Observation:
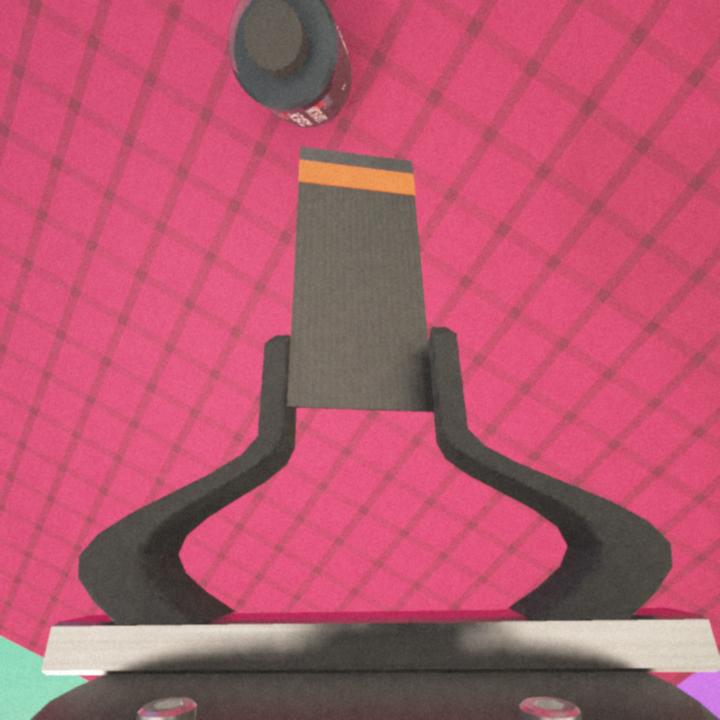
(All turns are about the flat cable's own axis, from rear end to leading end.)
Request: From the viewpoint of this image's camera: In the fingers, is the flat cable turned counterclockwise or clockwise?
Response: clockwise
